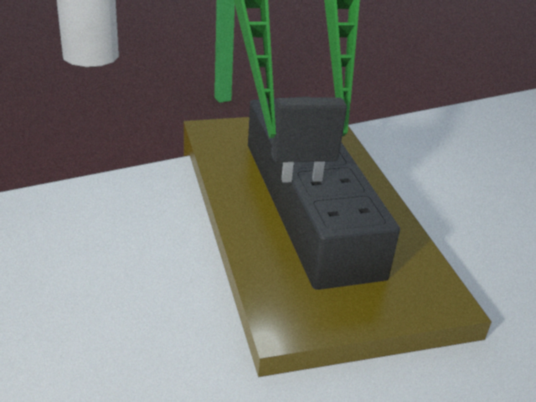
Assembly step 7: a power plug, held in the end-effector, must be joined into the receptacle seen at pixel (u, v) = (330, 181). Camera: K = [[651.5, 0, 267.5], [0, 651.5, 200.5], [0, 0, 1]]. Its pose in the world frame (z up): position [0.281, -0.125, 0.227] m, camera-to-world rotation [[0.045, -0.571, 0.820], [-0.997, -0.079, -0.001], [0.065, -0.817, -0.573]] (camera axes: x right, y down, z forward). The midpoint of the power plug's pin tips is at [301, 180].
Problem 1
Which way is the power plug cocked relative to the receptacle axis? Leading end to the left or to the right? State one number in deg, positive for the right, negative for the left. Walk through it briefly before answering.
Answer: Leading end at [301, 180]
50 mm back along its center line: [309, 117]
If it were straight, that would be at [309, 117]
The difference has a component of 0.6 px to the right
At about 1.52 px/mm, that's 0.6 / 1.52 = 0.4 mm
Its top leans asin(0.4 / 50) = 0° that way
Final answer: 0

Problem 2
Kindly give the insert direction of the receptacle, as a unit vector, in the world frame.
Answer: [0.00, 0.00, -1.00]

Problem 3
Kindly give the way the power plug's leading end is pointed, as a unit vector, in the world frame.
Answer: [0.01, 0.01, -1.00]

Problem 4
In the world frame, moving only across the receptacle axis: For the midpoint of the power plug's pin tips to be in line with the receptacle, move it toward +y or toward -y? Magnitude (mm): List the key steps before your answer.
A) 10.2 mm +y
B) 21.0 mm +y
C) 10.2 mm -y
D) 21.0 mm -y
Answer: Move to the right ≈ 20.4 mm, along [-0.09, -1.00, 0.00]
Move away from the viewer ≈ 6.3 mm, along [1.00, -0.09, 0.00]
y: 20.4 × -1.0 + 6.3 × -0.09 = -21.0 mm
Final answer: D

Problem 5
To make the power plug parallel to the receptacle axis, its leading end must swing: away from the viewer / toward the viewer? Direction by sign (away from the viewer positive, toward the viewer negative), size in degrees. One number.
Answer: -1

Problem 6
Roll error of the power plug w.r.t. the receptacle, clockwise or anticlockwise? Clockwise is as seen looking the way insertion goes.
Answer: clockwise

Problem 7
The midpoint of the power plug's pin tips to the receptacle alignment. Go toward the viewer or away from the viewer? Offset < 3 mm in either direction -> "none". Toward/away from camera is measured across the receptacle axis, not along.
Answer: away

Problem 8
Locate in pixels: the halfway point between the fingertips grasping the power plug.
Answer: [308, 135]

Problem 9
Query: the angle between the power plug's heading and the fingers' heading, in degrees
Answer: 48

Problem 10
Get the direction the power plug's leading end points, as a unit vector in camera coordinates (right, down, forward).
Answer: [-0.07, 0.81, 0.58]

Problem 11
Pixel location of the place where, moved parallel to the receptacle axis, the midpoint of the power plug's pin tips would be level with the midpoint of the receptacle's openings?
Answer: [301, 183]

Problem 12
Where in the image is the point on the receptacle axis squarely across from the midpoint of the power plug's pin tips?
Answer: [331, 179]
